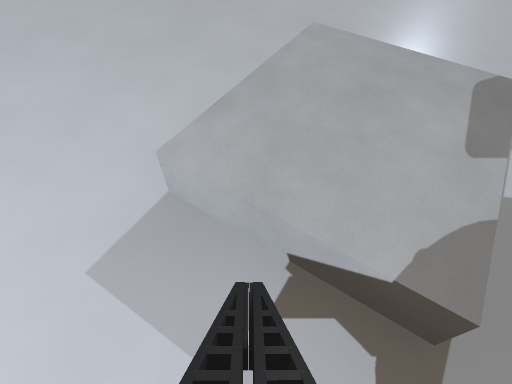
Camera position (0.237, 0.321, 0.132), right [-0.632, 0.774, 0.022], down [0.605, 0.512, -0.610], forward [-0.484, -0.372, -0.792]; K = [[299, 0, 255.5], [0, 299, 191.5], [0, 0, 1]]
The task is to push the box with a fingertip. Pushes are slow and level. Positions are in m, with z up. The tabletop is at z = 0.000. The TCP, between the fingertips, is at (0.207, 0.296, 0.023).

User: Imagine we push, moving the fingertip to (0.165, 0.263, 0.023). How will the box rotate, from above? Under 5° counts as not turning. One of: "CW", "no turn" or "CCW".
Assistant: CW

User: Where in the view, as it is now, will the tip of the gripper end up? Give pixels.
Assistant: (252, 179)

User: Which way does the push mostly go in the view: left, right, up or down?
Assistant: up

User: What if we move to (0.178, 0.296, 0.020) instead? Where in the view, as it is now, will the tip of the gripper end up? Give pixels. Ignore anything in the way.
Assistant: (293, 240)

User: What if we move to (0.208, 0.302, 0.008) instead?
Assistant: (258, 314)

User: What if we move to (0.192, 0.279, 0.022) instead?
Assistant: (241, 238)

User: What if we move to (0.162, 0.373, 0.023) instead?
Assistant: (504, 331)

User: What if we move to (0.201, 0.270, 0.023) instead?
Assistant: (209, 238)

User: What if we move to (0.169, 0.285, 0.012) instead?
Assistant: (282, 221)

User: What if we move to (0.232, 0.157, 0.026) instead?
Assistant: (1, 148)
